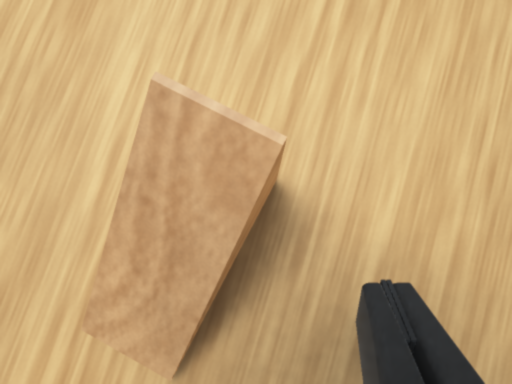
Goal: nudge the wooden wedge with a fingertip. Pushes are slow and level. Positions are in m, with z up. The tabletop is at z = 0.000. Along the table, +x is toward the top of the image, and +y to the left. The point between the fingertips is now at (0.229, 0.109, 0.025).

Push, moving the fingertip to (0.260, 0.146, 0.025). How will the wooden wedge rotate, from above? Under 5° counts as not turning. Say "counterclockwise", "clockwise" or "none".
counterclockwise
